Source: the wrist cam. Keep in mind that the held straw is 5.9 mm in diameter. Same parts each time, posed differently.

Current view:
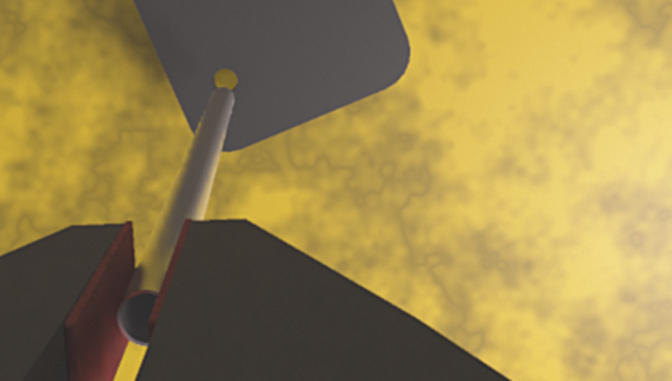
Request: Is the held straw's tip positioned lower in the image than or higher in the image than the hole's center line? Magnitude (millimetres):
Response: lower, 2.2 mm
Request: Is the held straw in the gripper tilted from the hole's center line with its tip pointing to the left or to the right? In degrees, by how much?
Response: 0 degrees
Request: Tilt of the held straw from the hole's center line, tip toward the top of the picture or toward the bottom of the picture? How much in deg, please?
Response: 0 degrees
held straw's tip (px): (222, 98)
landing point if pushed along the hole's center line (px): (226, 88)

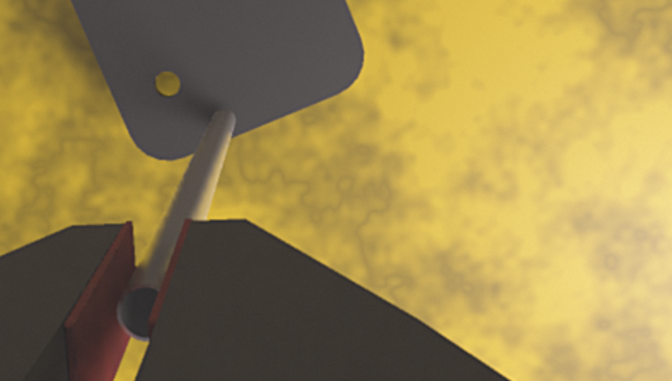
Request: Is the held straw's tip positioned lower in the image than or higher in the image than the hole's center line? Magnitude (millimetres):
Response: lower, 9.1 mm
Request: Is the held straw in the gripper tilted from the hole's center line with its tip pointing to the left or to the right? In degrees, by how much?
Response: 0 degrees
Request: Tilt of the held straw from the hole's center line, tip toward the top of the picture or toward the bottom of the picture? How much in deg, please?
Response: 0 degrees
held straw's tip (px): (223, 120)
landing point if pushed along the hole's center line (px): (224, 119)

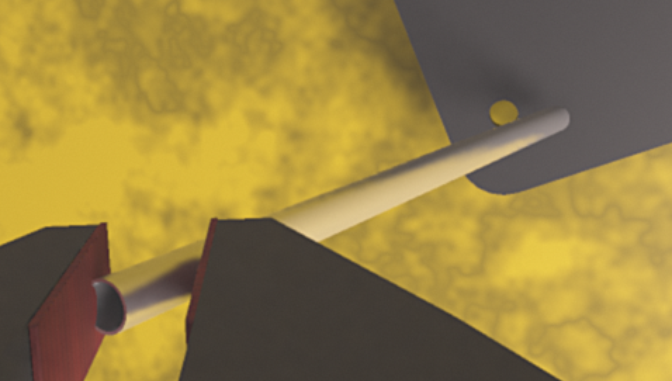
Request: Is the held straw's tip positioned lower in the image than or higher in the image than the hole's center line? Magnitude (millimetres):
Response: higher, 0.7 mm
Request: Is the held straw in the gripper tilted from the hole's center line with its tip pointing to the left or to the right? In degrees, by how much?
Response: right, 18 degrees
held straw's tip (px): (556, 118)
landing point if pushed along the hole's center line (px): (555, 113)

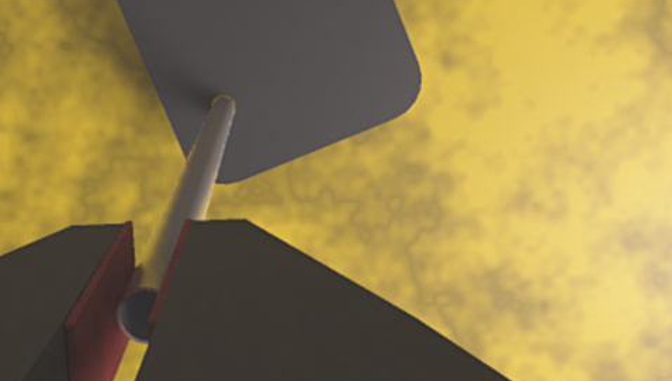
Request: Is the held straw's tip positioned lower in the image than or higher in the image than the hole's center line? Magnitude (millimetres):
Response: 0.0 mm
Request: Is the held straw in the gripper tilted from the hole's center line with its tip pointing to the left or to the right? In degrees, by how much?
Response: 0 degrees
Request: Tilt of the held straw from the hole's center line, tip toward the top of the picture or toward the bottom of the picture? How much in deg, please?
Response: 0 degrees
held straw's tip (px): (223, 108)
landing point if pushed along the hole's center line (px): (223, 108)

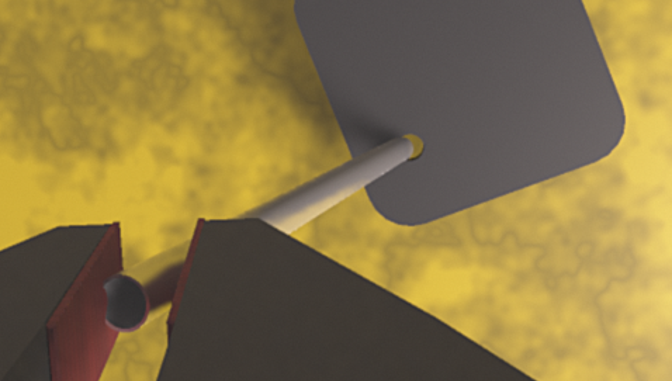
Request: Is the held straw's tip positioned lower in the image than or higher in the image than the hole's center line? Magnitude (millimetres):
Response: lower, 0.2 mm
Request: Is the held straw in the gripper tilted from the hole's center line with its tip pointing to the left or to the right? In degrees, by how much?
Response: right, 11 degrees
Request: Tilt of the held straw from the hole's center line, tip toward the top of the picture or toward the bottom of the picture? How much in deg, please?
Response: down, 2 degrees
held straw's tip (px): (401, 148)
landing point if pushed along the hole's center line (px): (401, 148)

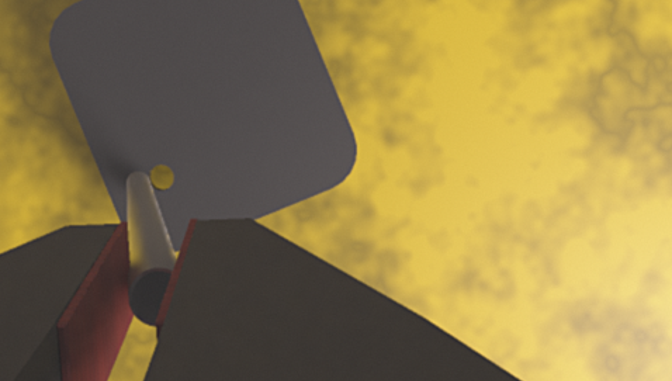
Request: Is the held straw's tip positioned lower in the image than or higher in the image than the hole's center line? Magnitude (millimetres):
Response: lower, 1.3 mm
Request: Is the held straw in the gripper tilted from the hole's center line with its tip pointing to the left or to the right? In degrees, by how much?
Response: left, 9 degrees
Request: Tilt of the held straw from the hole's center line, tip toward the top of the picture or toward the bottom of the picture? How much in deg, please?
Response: 0 degrees
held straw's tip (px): (138, 182)
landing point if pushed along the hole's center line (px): (138, 182)

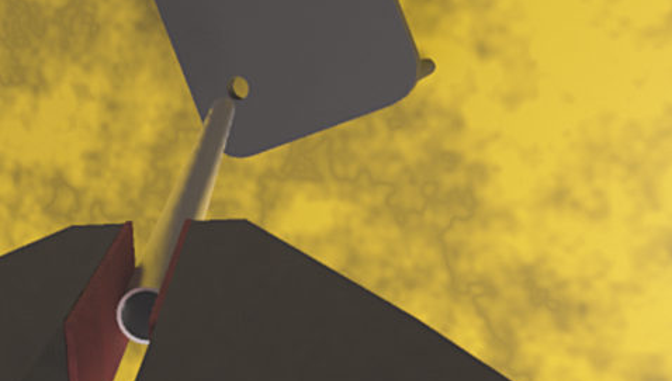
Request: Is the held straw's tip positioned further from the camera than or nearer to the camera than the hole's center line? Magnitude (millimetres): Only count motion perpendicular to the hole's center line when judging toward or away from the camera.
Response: nearer, 4.8 mm
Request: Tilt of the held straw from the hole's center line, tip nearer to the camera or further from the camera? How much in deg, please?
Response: further, 20 degrees
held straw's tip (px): (223, 108)
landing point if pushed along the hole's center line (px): (256, 96)
